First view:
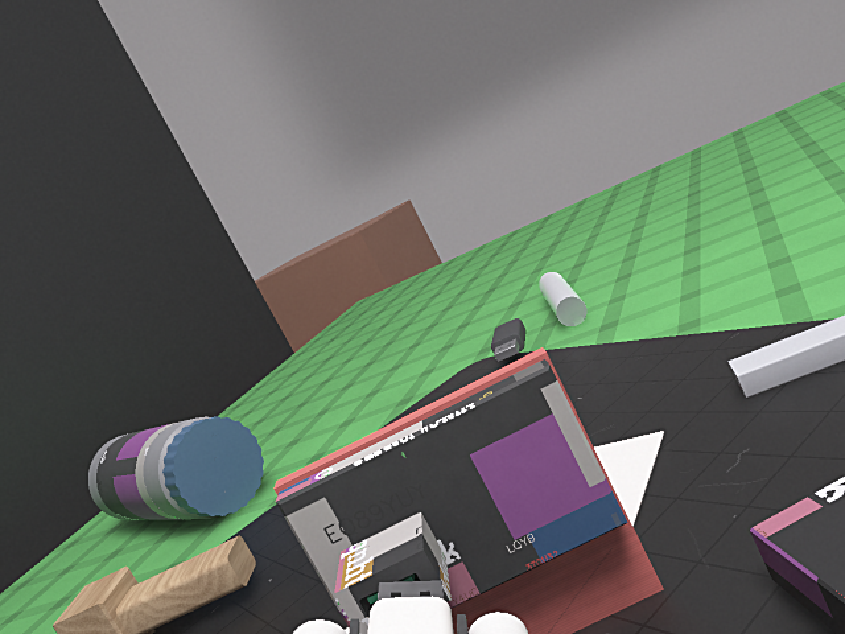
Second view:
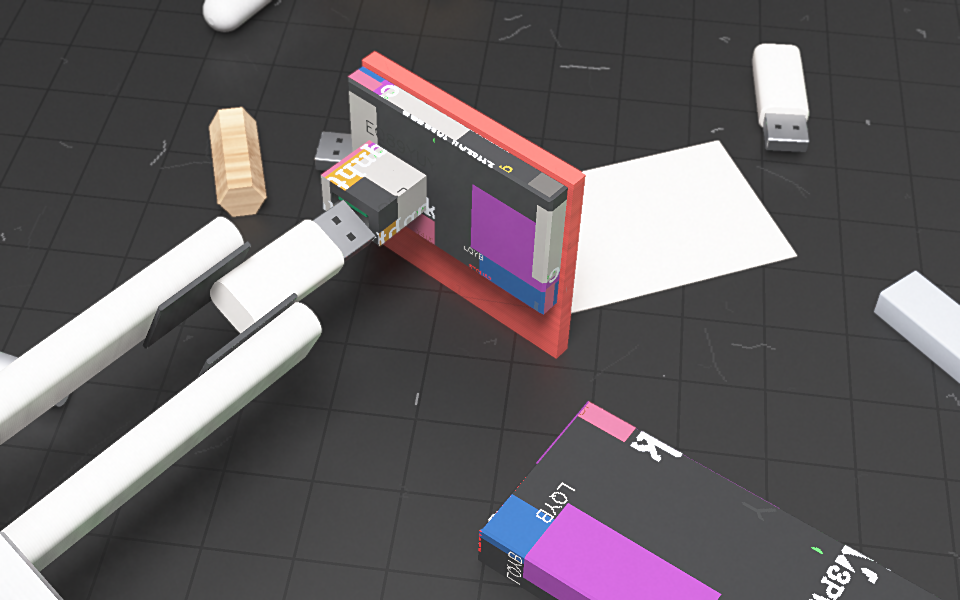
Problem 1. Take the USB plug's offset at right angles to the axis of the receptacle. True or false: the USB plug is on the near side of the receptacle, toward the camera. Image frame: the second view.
True
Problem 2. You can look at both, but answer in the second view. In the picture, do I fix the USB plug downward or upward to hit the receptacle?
Fix it upward in the picture.
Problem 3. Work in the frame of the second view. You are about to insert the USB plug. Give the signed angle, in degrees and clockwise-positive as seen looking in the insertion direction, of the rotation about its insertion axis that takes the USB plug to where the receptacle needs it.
-25°
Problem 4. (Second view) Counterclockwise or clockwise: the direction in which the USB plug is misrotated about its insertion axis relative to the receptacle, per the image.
clockwise
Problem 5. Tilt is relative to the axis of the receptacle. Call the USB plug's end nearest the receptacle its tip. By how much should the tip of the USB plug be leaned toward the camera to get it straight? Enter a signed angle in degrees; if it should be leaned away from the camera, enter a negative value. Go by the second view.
5°
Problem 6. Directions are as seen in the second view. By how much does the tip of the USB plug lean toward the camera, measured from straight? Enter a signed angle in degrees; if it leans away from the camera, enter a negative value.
-5°
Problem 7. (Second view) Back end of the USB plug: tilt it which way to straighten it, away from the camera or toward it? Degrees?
Away from the camera, 5°
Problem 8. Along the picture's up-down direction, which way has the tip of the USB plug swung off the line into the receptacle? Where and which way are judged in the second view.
Downward
